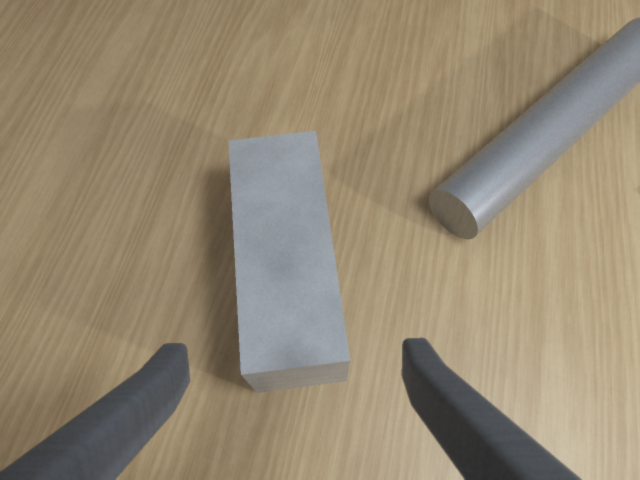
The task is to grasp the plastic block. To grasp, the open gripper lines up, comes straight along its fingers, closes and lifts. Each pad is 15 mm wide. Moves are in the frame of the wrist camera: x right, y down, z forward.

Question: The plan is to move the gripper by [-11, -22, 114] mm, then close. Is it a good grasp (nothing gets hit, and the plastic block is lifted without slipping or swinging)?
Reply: Yes

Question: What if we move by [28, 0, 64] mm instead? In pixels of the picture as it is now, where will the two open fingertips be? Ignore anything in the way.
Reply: [290, 327] and [440, 324]
